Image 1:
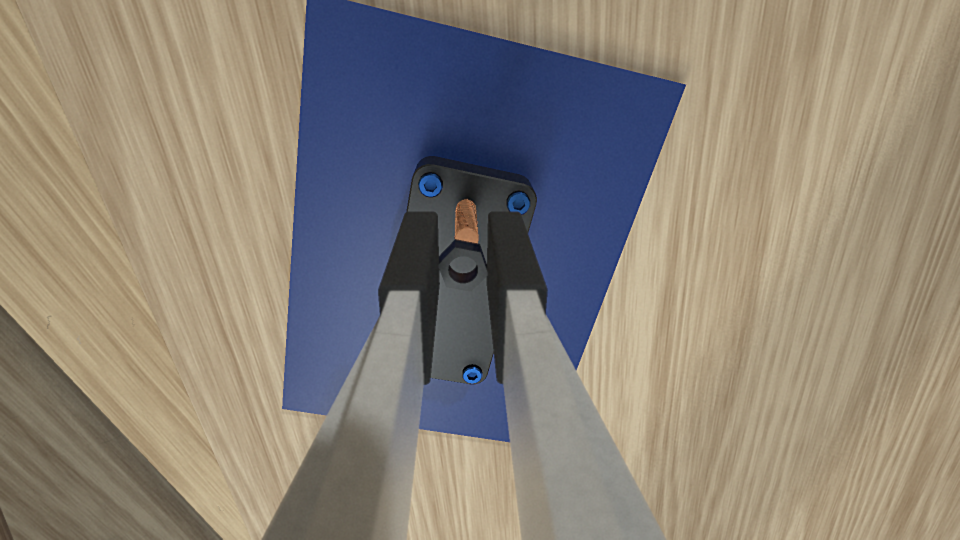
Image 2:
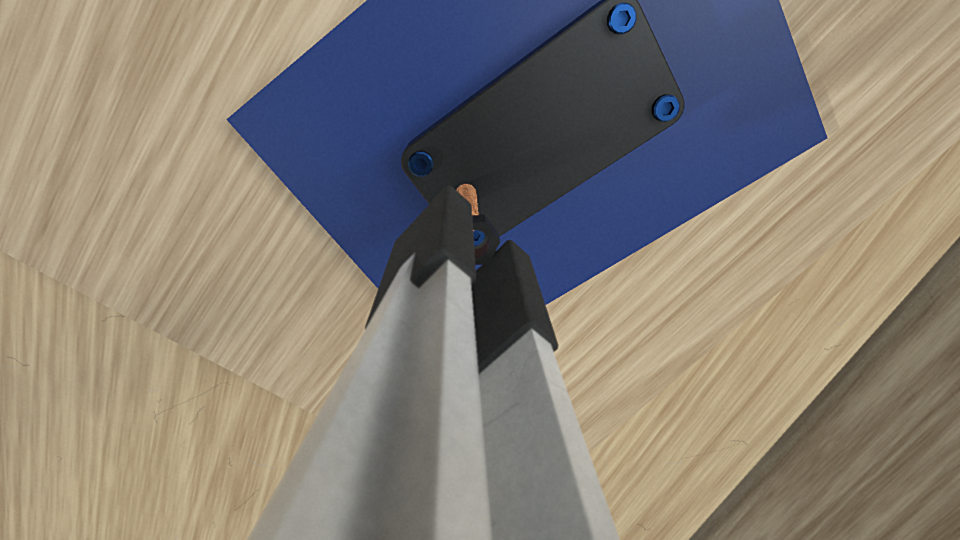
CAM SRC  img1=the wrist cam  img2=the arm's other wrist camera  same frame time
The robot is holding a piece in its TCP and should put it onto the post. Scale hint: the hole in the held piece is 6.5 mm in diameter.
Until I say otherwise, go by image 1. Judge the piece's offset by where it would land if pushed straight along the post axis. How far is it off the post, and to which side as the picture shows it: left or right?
0.9 mm to the left

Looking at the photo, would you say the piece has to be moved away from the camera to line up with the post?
No

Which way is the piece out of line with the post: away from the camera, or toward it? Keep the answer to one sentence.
It is out of line away from the camera.

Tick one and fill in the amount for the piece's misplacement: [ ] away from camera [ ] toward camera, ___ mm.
Away from camera, 1.1 mm
